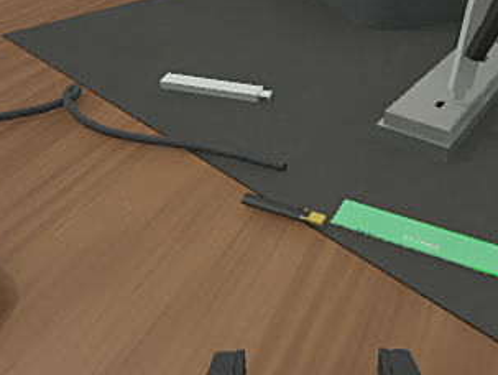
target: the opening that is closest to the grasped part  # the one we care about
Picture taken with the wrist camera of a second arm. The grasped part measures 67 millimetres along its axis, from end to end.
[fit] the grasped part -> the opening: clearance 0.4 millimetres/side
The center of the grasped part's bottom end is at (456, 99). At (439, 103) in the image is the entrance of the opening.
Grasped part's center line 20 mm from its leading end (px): (466, 62)
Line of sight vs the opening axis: 64.2 deg
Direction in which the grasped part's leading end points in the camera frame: [-0.03, 0.78, 0.63]
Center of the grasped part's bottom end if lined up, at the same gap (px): (440, 100)
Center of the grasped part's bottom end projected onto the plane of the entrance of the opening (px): (455, 102)
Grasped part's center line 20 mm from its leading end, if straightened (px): (466, 62)

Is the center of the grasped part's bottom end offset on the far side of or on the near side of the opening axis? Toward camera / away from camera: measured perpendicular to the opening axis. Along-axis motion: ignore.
Far side

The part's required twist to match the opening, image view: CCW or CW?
CCW

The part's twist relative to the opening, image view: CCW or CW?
CW
